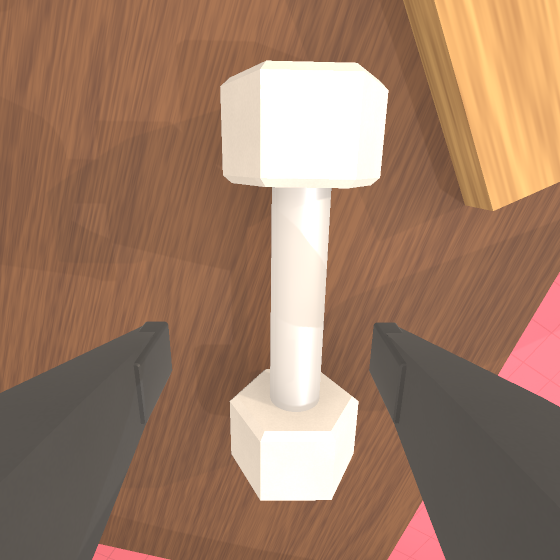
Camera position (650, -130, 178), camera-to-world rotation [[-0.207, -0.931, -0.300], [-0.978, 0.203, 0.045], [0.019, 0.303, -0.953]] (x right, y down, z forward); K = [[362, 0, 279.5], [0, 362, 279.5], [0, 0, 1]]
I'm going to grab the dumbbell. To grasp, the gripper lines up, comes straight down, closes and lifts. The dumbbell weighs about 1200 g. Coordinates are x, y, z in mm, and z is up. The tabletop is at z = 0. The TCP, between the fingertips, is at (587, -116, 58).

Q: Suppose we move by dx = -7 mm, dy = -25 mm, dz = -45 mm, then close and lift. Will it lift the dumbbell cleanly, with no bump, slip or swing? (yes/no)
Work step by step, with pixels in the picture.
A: Open fingertips: (249, 304) and (399, 305)
Their height above the table: 13 mm
Way in: clear.
The fingers overlap it by 26 mm from their tips.
Width at the pads: 24 mm
Once gripped, the pads press on it head-on.
Weight: about 1200 g
Center of mass: (297, 300), 8 mm horizontally from the middle of where it's gripped
The pads can hold that.
Answer: yes

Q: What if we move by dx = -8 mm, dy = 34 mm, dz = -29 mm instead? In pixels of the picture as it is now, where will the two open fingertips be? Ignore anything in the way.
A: (120, 348) and (282, 348)

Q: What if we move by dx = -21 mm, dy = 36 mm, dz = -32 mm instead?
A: (128, 368) and (284, 369)
